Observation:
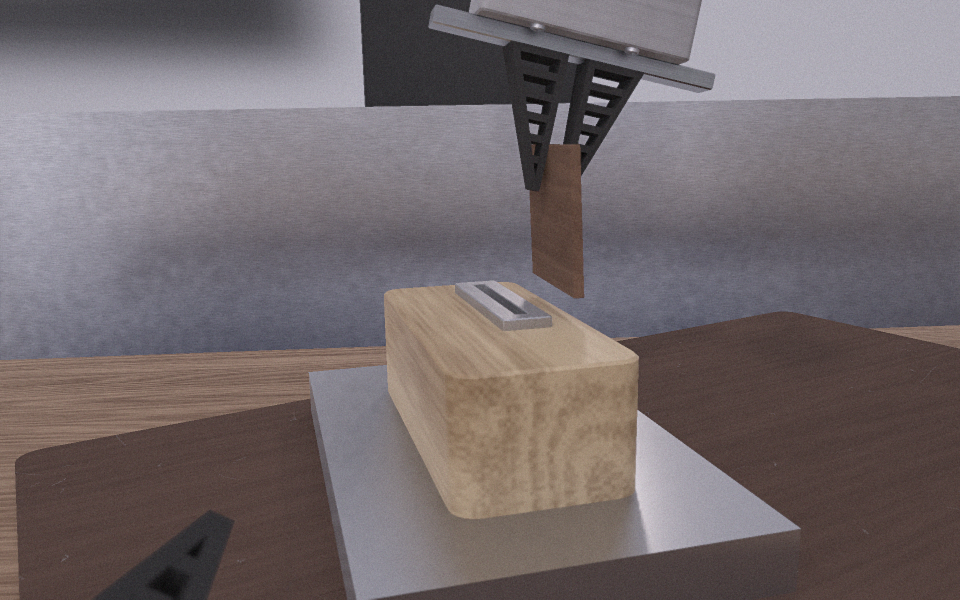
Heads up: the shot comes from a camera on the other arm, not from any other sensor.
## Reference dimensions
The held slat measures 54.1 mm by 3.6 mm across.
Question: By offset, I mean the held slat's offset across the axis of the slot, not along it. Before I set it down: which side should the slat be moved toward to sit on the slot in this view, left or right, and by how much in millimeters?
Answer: Left, 21 millimeters

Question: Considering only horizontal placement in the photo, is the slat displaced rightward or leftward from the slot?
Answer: It's displaced rightward.

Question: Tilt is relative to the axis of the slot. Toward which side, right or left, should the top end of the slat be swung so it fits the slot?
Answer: right

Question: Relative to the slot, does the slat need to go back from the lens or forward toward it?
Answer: Forward toward the lens, 5 mm.
